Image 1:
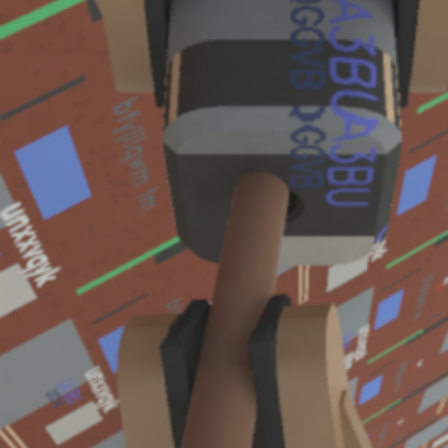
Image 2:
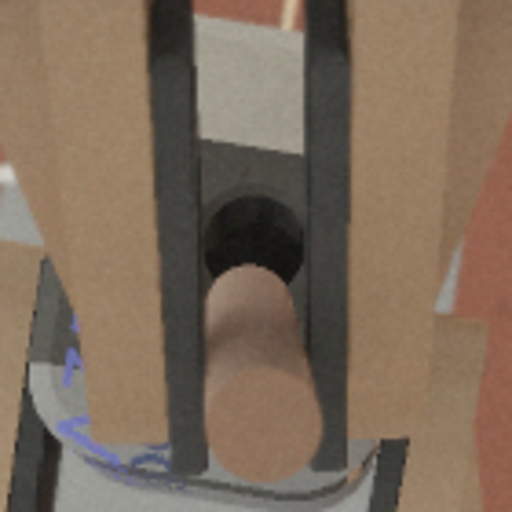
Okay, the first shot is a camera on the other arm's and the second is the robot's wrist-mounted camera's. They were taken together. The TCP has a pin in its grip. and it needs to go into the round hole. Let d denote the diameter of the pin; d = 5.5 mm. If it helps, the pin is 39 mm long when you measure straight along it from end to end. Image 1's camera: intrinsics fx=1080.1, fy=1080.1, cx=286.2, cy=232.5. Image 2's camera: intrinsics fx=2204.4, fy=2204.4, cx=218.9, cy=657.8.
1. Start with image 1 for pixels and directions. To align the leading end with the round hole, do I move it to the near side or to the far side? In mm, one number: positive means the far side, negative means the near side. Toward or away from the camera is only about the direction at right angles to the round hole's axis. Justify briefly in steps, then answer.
Leading end at [261, 193], round hole at [267, 206]
Gap along the axis ≈ 1.0 mm
Pushed straight in, it lands at [261, 184]
Its miss has a component of 22.0 px to the near side
Scale that way ≈ 5.14 px/mm
Offset = 22.0 / 5.14 = 4.3 mm
Final answer: 4.3
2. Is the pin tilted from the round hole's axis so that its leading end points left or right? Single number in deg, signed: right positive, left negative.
6
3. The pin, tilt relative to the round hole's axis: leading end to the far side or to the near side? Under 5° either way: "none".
Far side
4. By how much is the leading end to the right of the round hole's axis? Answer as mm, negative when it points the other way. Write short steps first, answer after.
Leading end at [261, 193], round hole at [267, 206]
Gap along the axis ≈ 1.0 mm
Pushed straight in, it lands at [261, 184]
Its miss has a component of 5.6 px left
Scale that way ≈ 9.65 px/mm
Offset = 5.6 / 9.65 = 0.6 mm
Final answer: -0.6
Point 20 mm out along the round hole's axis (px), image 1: [265, 384]
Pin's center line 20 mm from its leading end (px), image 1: [235, 341]
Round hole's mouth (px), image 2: [253, 244]
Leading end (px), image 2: [249, 308]
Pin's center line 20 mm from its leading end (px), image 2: [255, 360]
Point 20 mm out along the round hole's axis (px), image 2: [241, 175]
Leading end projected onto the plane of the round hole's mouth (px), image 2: [249, 311]
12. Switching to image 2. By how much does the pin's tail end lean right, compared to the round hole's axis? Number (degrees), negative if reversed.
3
